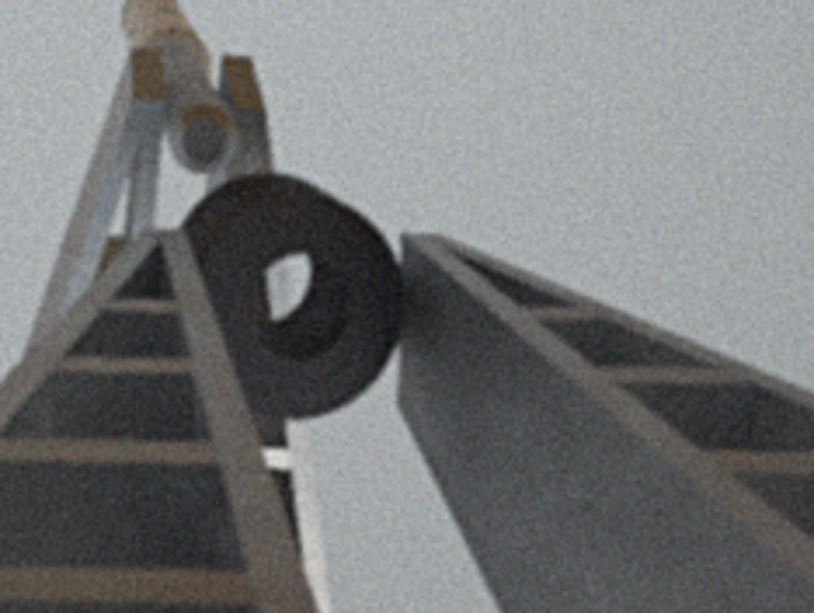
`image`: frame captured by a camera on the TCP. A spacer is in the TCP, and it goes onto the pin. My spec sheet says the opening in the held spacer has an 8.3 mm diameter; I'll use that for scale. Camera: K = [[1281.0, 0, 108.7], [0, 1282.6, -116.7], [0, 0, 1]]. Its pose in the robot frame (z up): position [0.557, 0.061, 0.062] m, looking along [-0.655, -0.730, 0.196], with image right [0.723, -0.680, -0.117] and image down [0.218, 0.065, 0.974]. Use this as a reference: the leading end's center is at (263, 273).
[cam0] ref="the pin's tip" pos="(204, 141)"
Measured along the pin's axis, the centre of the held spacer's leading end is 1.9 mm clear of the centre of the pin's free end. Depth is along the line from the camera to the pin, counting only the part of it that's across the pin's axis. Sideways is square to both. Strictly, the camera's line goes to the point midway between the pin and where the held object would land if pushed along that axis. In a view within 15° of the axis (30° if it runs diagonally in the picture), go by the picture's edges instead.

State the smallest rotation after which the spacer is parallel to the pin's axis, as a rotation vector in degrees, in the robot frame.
[3, 0, 9]
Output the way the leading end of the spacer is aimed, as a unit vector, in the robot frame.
[-0.77, -0.59, 0.24]
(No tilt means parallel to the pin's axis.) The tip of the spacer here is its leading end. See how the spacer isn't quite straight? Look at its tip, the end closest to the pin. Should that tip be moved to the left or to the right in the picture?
Right
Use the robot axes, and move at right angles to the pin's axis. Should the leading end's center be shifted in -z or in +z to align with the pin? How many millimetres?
-z, 10 mm
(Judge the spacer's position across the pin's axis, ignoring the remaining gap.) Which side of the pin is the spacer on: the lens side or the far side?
the far side
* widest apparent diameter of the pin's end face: 46 px
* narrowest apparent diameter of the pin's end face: 45 px
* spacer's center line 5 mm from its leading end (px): (281, 290)
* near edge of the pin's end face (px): (195, 120)
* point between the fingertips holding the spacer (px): (290, 317)
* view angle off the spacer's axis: 23°
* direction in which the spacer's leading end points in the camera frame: [-0.19, 0.02, 0.98]
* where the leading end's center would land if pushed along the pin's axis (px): (260, 267)
